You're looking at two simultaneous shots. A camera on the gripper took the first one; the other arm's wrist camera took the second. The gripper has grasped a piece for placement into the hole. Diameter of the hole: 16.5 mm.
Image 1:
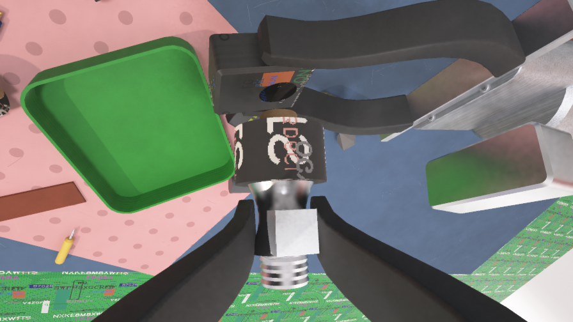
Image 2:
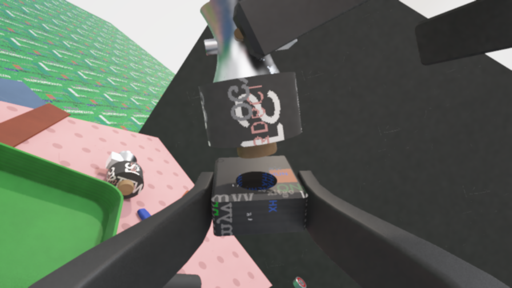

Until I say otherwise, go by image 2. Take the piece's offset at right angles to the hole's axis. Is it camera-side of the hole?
No.
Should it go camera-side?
Yes.
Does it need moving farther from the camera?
No.
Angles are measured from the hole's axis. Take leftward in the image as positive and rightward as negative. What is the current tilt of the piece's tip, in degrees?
-8°
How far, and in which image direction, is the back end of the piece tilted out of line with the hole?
8° to the left
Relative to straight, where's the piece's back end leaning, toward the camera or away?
It's leaning away from the camera.
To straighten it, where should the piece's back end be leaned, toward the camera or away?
It should be leaned toward the camera.
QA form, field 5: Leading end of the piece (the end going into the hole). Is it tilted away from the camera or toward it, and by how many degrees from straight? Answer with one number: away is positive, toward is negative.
-9°
